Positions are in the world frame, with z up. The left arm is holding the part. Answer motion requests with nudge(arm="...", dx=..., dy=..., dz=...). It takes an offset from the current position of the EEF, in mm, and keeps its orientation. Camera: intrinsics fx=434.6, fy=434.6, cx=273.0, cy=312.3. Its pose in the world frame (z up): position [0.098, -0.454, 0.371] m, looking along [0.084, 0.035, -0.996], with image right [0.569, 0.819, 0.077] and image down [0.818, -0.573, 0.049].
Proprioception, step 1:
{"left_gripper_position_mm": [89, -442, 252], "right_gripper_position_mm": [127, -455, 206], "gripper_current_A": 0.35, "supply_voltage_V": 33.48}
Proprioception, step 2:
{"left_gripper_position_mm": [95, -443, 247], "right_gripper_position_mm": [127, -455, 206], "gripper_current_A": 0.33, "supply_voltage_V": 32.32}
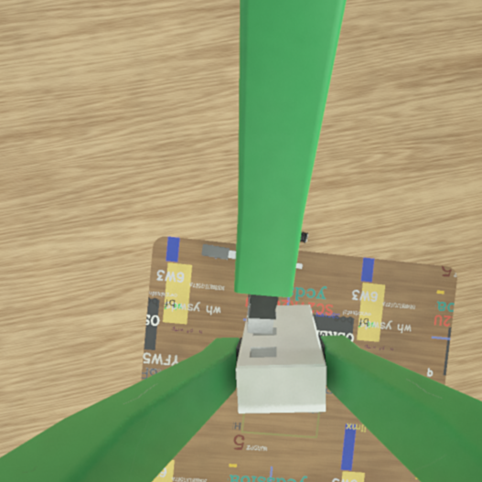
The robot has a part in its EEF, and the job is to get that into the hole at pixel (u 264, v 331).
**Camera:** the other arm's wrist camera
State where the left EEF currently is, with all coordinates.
[95, -443, 247]
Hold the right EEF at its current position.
nudge(arm="right", dx=0, dy=0, dz=0)
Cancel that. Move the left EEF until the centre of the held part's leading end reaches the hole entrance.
nudge(arm="left", dx=5, dy=0, dz=-24)
